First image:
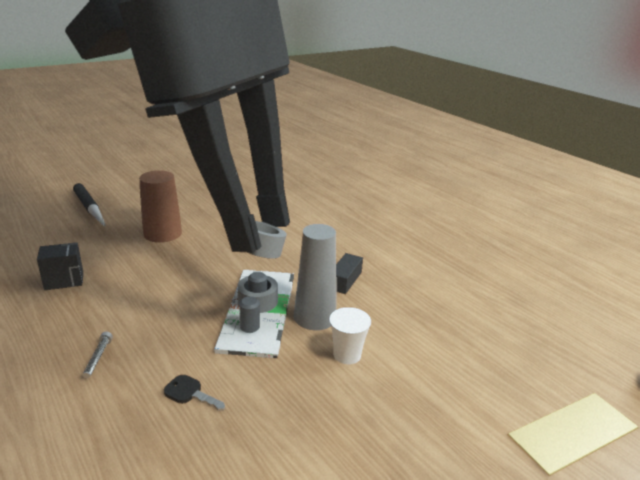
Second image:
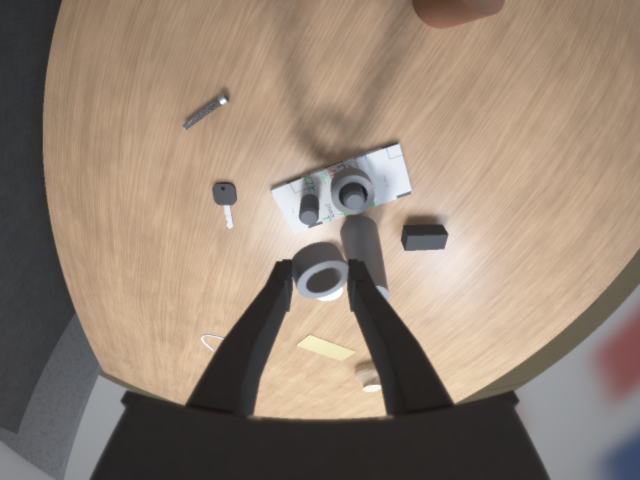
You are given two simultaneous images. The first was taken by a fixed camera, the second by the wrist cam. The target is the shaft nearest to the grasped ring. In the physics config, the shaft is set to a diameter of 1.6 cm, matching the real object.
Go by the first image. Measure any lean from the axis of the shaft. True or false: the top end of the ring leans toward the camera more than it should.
False

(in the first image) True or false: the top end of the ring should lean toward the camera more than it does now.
True

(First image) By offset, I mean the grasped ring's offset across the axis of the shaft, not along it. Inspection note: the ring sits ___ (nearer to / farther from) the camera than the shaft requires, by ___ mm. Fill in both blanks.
Farther from, 2 mm

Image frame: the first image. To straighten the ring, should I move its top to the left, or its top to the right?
Top to the left

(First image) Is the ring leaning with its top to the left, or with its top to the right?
Top to the right

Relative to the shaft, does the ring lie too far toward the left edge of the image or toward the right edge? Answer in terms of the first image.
It lies too far toward the right edge.

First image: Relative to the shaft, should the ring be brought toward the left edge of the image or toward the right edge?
It should be brought toward the left edge.
